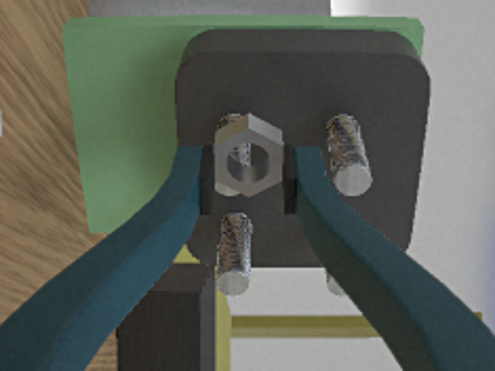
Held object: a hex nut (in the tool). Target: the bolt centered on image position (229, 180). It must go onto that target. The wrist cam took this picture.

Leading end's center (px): (249, 147)
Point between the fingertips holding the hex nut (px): (248, 161)
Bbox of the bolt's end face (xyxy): [211, 164, 248, 196]
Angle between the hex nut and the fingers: 6°
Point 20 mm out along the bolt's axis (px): (225, 226)
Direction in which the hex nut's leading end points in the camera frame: [0.00, -0.47, 0.88]
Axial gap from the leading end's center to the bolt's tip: 2.0 mm
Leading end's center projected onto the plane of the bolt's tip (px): (249, 143)
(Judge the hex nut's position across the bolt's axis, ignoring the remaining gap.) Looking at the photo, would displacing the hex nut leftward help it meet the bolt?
Yes
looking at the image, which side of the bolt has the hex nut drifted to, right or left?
right
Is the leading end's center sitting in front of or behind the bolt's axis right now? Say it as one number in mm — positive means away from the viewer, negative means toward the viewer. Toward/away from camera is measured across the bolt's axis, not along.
-11.4
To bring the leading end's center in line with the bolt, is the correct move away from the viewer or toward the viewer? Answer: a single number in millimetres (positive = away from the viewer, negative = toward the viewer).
+11.4
